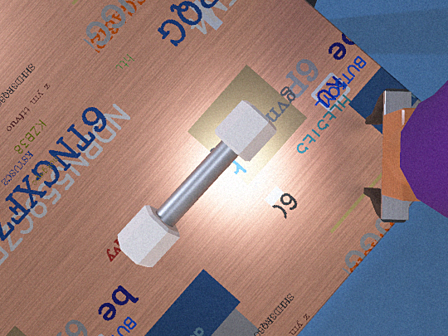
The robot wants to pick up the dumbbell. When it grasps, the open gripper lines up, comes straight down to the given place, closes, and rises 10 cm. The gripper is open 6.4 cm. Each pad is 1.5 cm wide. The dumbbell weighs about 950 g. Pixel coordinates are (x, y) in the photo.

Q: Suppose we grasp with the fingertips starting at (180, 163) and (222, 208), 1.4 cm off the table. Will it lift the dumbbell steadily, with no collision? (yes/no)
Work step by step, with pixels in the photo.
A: Way in: clear.
The fingers overlap it by 1.9 cm from their tips.
Width at the pads: 2.4 cm
Once gripped, the pads press on it head-on.
Weight: about 950 g
Center of mass: (197, 183), 0.1 cm horizontally from the middle of where it's gripped
The pads can hold that.
Answer: yes
